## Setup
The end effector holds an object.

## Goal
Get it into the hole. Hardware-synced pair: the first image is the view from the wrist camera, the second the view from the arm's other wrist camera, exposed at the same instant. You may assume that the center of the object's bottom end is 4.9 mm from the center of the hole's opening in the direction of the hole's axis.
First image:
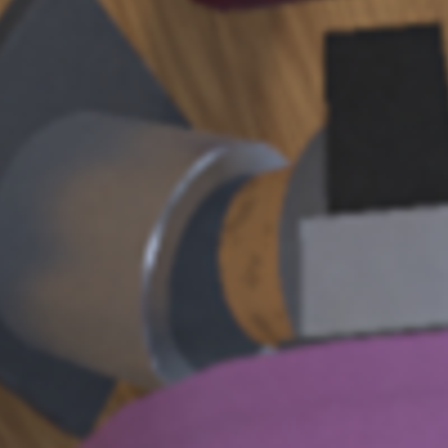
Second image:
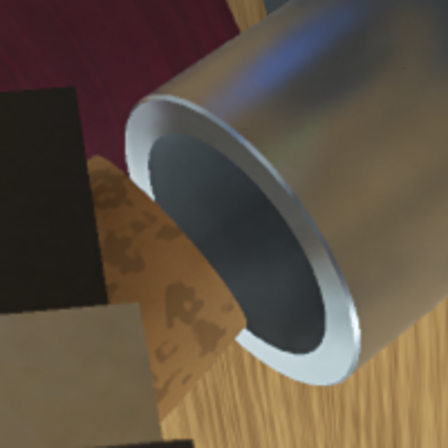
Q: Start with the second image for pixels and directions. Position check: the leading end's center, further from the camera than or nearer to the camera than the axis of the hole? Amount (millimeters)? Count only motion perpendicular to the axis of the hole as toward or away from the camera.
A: 3 mm further

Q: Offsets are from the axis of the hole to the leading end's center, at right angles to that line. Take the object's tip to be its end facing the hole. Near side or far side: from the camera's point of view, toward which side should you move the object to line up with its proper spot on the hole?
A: Near side

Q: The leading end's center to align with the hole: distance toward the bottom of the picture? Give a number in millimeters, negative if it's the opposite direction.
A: 5

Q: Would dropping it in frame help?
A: Yes

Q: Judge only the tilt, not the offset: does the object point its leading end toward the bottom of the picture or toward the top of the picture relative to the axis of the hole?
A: up

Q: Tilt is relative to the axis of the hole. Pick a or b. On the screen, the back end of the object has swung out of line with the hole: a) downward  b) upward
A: a

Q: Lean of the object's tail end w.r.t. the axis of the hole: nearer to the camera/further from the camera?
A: further

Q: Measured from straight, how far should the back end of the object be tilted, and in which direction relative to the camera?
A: 13.4°, toward the camera
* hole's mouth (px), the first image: (235, 276)
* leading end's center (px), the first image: (283, 259)
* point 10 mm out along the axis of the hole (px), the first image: (291, 291)
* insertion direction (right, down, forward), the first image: [-0.89, -0.15, 0.43]
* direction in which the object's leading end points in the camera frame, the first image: [-0.85, 0.09, 0.52]
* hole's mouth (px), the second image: (233, 246)
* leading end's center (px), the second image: (168, 242)
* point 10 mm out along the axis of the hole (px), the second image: (166, 294)
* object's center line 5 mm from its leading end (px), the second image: (136, 271)
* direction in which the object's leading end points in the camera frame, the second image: [0.74, -0.66, 0.13]
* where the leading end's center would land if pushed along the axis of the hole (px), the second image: (200, 219)
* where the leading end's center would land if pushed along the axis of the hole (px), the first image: (256, 252)
